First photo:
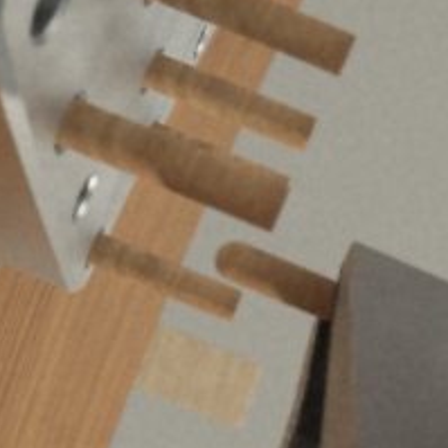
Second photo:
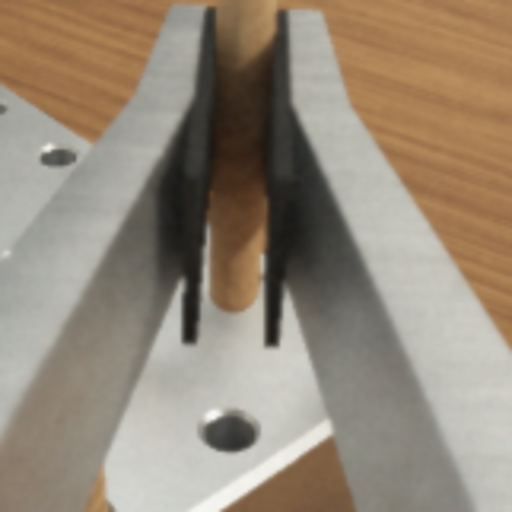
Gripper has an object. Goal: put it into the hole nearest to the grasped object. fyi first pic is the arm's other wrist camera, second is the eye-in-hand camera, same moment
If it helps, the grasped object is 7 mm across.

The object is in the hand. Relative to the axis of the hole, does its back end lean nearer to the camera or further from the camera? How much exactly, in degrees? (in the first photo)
0°
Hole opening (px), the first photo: (84, 197)
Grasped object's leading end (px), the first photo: (216, 253)
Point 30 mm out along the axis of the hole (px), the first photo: (240, 262)
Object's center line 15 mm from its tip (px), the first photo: (297, 286)
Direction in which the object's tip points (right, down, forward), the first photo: [-0.91, -0.38, -0.18]
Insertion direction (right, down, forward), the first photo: [-0.91, -0.38, -0.18]
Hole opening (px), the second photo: (229, 430)
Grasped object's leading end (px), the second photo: (232, 307)
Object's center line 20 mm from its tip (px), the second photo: (238, 186)
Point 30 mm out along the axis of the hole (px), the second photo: (237, 276)
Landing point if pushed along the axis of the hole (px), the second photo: (226, 435)
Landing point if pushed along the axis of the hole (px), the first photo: (82, 197)
